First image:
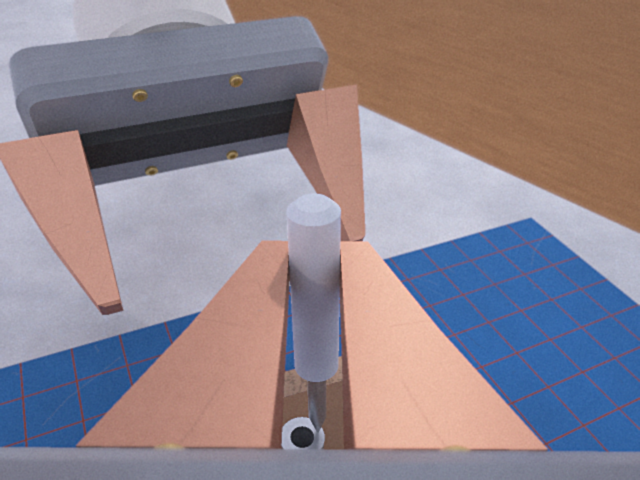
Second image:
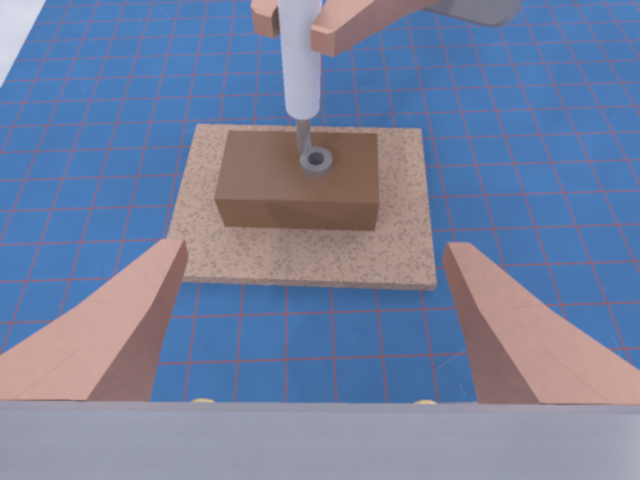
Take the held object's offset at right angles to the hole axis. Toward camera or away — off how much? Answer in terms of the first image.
2 mm away from the camera.

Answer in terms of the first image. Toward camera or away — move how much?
2 mm toward the camera.

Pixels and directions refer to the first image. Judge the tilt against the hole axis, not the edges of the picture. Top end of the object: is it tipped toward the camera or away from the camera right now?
away

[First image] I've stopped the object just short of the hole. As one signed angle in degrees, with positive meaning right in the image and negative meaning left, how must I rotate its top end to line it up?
4°

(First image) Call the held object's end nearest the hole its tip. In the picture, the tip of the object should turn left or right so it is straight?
left

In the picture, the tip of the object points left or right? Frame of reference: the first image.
right

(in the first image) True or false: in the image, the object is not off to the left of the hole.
True

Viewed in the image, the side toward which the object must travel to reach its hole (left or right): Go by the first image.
Left

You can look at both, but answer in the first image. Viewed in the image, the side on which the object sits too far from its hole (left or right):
Right
